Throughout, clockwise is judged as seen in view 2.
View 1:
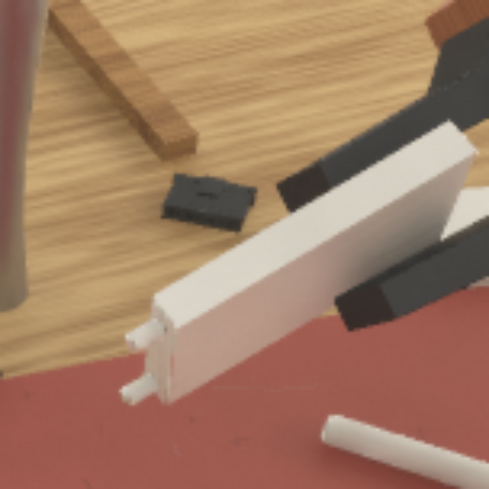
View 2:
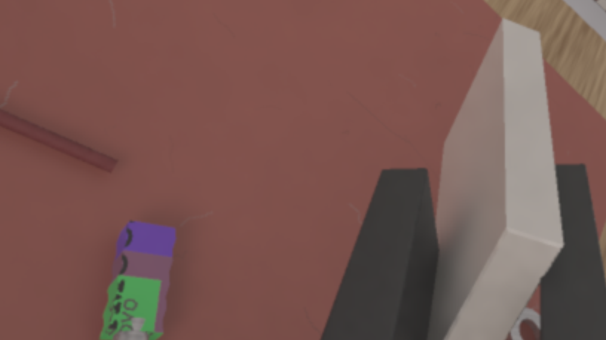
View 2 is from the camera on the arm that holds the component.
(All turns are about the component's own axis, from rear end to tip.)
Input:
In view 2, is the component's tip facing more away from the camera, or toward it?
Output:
away
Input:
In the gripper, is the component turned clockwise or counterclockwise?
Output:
clockwise
